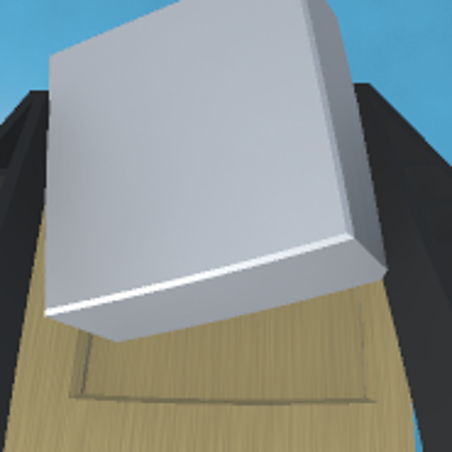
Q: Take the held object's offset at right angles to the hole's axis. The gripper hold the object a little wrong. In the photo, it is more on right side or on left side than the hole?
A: Right side
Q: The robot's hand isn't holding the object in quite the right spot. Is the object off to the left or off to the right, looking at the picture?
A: It's off to the right.
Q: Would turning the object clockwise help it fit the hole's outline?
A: Yes.
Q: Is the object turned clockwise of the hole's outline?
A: No.
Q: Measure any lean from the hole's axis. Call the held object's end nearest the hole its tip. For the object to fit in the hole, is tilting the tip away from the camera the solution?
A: No
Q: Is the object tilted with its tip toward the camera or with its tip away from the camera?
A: It's tilted 11° with its tip away from the camera.
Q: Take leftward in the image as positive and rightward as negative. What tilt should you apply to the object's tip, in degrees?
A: 24°
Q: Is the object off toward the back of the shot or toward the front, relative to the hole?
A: Toward the back
